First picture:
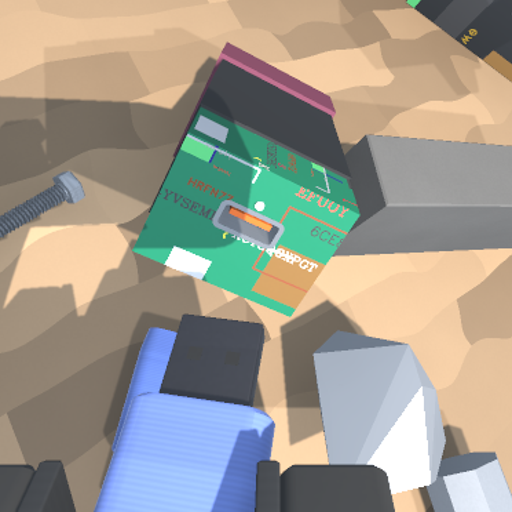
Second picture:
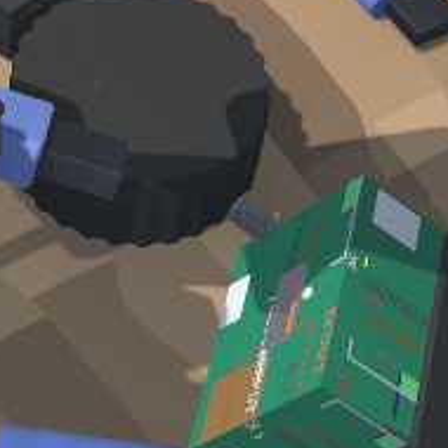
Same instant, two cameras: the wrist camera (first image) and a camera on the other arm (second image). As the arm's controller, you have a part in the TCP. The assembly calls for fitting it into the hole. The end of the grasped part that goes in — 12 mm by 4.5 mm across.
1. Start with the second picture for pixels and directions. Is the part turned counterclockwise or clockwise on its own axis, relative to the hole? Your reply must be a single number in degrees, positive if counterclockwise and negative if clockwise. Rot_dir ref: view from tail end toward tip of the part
28

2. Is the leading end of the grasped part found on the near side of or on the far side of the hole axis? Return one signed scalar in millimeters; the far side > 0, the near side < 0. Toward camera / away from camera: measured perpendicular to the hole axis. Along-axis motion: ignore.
1

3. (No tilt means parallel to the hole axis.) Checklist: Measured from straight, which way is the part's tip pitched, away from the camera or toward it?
The tip is pitched 16° toward the camera.

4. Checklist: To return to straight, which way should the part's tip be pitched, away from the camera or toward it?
The tip should be pitched 16° away from the camera.

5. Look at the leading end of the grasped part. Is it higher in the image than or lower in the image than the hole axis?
Higher

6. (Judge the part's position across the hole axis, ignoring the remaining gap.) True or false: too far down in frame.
False
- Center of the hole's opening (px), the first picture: x=248, y=225
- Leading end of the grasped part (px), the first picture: x=224, y=325
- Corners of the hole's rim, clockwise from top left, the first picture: x=226, y=203, x=280, y=228, x=269, y=245, x=216, y=222
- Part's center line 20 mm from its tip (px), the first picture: x=187, y=478
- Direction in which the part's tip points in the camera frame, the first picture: [0.15, -0.72, 0.68]
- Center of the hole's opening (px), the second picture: x=286, y=306
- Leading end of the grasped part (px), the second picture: x=121, y=171
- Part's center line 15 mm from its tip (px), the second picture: x=22, y=139
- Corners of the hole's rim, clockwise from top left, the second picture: x=283, y=279, x=304, y=267, x=289, y=334, x=267, y=345
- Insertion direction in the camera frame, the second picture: [0.77, 0.54, 0.34]
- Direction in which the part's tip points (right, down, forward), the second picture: [0.95, 0.30, 0.06]
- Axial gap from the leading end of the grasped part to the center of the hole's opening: 34 mm
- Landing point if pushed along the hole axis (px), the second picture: x=295, y=288
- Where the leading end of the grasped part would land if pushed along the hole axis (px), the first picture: x=240, y=214

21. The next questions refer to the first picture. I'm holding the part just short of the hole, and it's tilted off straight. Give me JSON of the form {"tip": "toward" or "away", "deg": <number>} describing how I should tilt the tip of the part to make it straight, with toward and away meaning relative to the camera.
{"tip": "away", "deg": 22}

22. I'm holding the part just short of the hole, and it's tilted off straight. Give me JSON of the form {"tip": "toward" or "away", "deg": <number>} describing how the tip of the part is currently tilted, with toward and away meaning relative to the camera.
{"tip": "toward", "deg": 22}

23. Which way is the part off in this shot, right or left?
It's off to the left.

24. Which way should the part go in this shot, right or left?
It should go right.
